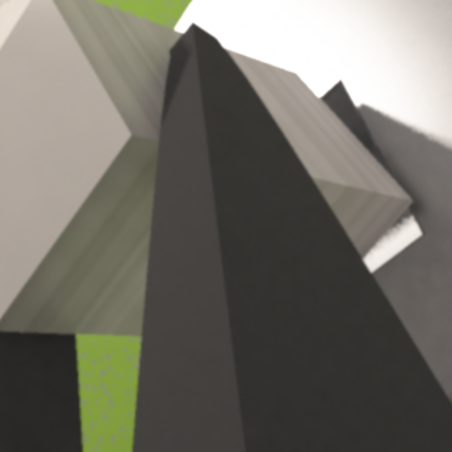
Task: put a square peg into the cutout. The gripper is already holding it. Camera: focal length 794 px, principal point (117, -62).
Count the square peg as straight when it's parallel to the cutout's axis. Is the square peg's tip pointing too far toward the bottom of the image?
No
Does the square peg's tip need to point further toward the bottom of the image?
Yes
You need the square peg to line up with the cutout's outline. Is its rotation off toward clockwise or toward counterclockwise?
It's off toward counterclockwise.
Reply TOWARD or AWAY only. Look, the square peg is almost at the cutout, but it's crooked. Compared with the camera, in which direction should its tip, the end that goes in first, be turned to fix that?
TOWARD
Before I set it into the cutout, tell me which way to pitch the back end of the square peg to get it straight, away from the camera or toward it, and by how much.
Away from the camera by 8°
